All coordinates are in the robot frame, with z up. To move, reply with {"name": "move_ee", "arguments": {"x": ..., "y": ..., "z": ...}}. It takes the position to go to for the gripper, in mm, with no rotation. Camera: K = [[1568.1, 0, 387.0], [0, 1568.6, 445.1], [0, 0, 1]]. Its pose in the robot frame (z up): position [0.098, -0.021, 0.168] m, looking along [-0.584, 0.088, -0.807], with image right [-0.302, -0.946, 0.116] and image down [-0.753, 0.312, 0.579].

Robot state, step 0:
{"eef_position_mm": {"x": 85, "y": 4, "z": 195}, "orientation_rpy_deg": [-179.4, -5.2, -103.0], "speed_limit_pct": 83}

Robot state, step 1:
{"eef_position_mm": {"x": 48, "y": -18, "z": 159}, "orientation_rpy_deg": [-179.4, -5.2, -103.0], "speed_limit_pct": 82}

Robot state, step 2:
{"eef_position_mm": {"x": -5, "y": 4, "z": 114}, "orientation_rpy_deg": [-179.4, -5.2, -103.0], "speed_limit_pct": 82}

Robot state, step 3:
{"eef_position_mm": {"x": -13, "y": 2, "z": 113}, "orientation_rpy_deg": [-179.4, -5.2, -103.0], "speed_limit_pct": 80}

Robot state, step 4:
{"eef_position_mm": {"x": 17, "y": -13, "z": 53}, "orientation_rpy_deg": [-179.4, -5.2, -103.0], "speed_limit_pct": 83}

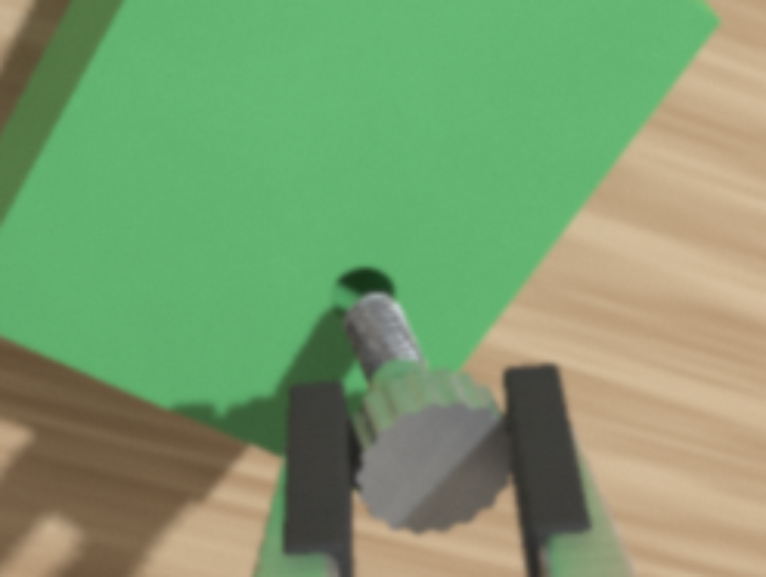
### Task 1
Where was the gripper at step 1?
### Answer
{"x": 48, "y": -18, "z": 159}

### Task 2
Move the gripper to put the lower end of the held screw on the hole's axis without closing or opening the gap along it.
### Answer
{"name": "move_ee", "arguments": {"x": 18, "y": -13, "z": 53}}
